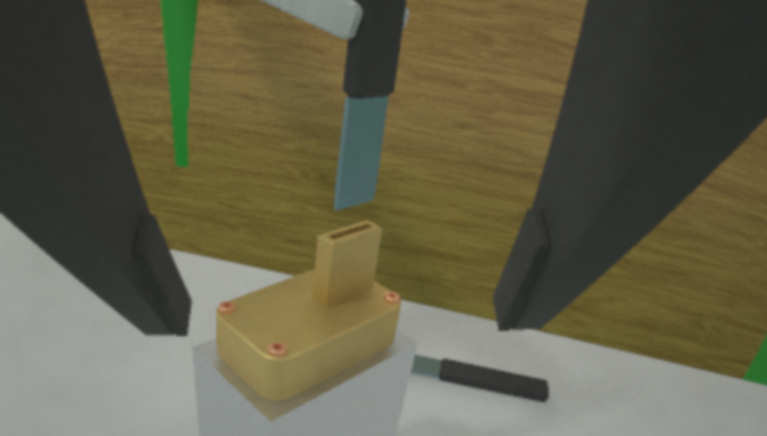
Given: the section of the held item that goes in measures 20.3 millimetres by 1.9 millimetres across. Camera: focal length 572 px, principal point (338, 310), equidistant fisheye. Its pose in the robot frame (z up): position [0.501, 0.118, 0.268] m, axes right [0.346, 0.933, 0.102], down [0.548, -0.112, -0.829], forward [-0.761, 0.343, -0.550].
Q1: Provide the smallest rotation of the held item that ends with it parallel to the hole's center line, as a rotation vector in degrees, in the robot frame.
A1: [0, 0, 0]

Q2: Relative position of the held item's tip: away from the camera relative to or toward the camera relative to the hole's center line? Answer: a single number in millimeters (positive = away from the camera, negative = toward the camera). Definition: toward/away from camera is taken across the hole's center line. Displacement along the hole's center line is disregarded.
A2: 0.0

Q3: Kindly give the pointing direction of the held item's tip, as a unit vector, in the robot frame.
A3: [0.00, 0.00, -1.00]

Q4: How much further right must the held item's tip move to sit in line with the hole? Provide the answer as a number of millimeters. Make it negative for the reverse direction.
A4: 0.0

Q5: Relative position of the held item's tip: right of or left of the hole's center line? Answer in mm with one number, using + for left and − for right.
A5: 0.0

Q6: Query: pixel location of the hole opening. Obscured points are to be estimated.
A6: (351, 231)

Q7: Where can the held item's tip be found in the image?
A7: (354, 204)

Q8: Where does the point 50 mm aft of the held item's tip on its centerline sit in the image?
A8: (370, 76)

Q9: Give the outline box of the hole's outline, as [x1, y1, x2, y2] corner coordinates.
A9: [327, 223, 373, 239]

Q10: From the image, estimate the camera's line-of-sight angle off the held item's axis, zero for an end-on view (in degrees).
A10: 67°

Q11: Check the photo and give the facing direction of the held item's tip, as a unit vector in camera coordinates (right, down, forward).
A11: [-0.10, 0.83, 0.55]

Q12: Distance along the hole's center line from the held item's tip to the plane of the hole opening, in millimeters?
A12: 11.4 mm

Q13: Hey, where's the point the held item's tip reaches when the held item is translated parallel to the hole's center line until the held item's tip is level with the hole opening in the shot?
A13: (351, 231)

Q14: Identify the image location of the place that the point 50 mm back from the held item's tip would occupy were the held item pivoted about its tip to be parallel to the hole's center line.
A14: (370, 76)
